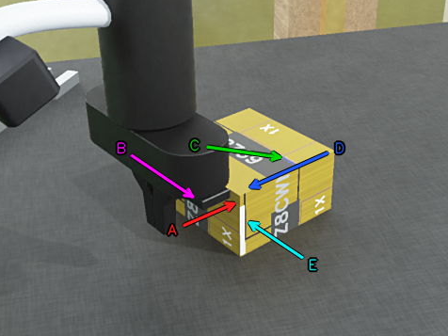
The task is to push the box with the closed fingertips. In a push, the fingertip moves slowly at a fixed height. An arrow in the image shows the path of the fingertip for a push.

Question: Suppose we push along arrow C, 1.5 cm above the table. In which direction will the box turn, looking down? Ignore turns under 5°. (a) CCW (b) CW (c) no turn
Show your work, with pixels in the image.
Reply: The push goes from (207, 147) to (279, 157).
In the image, it goes mostly right.
The center of mass is at (245, 176). Projected to the push's height, it's at (245, 186).
The push's line passes above the center of mass.
Pushing right, above the center of mass, turns it clockwise.
Answer: b
